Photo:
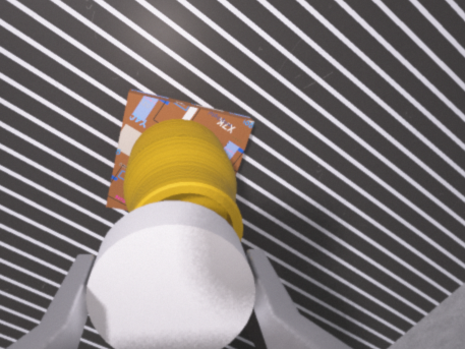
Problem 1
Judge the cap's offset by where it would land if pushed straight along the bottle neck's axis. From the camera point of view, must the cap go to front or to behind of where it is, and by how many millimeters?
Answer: To front, 2.5 mm
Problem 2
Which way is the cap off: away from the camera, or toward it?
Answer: away
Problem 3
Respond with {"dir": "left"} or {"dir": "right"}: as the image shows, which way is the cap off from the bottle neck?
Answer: {"dir": "left"}
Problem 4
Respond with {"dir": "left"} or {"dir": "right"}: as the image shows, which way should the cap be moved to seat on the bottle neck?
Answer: {"dir": "right"}
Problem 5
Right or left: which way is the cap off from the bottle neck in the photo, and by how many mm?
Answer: Left, 6.3 mm
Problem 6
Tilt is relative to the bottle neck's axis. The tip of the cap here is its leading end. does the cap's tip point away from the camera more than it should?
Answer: yes
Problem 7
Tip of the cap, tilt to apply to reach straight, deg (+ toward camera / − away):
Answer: 4.1°
